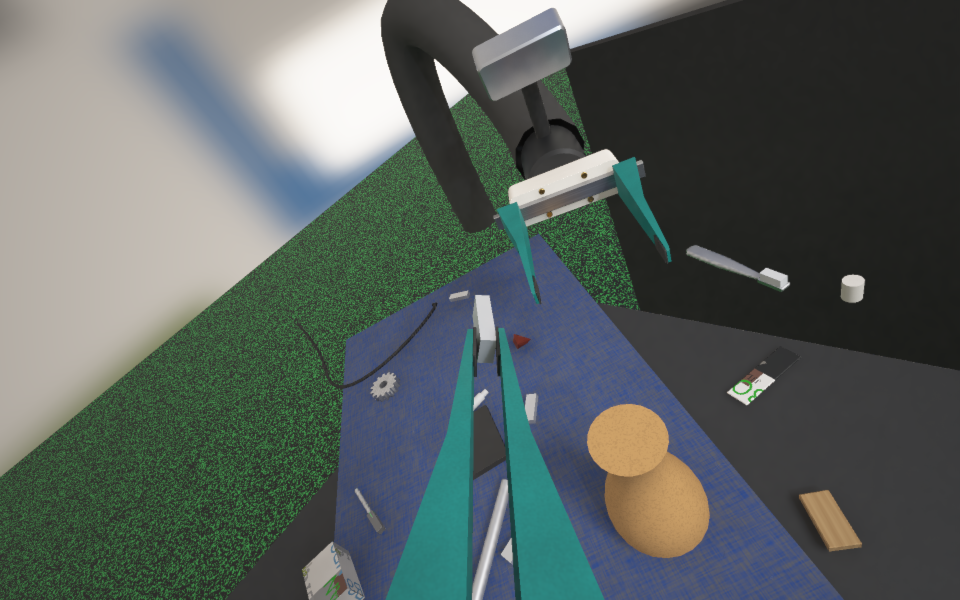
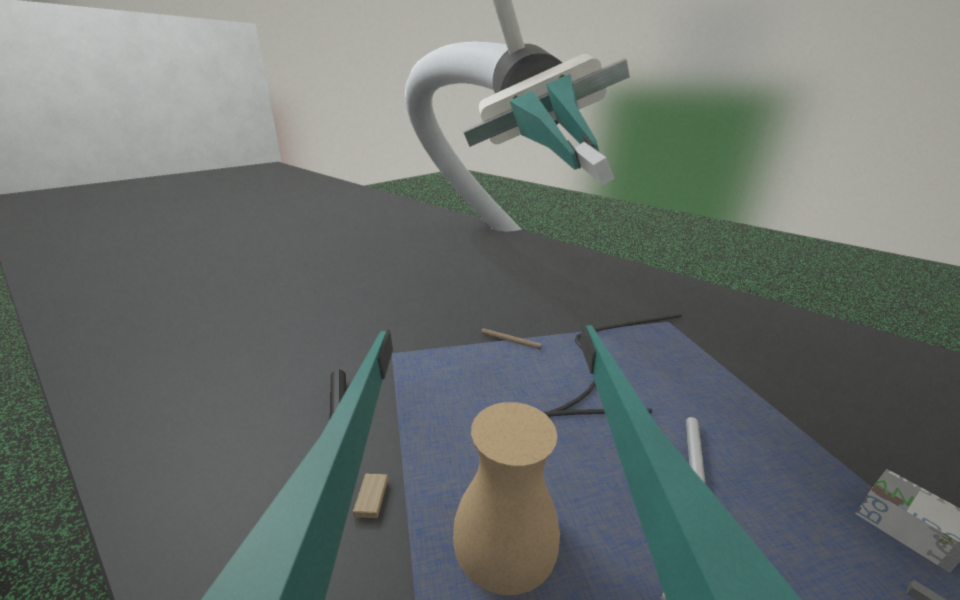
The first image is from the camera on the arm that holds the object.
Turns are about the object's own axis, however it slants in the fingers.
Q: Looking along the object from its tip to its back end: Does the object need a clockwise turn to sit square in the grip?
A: yes
